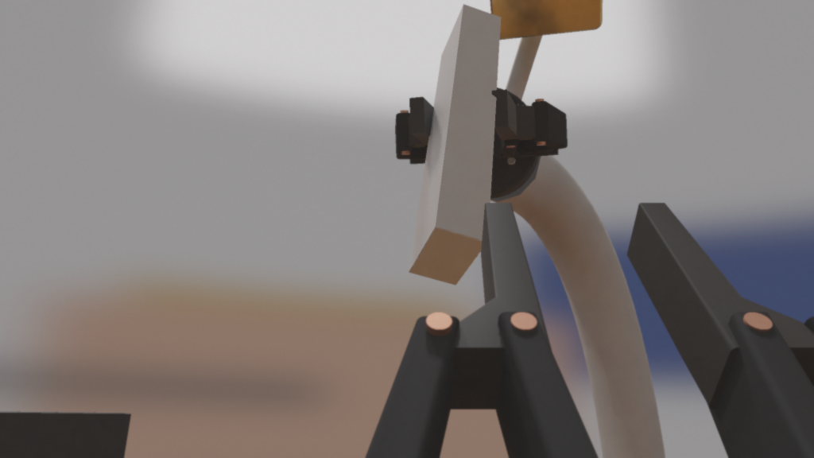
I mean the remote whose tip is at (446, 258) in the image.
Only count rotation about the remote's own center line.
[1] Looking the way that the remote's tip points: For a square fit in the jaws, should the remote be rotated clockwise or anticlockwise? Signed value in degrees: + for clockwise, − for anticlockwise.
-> 28.5
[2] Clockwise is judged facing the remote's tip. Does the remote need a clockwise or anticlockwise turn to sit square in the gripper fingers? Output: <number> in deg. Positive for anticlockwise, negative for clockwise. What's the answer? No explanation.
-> 28.5
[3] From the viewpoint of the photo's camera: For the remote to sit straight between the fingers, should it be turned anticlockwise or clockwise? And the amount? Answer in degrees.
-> 28.5 deg anticlockwise
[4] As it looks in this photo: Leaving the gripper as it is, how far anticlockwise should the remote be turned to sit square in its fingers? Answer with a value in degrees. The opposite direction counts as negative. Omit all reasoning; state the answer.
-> 28.5
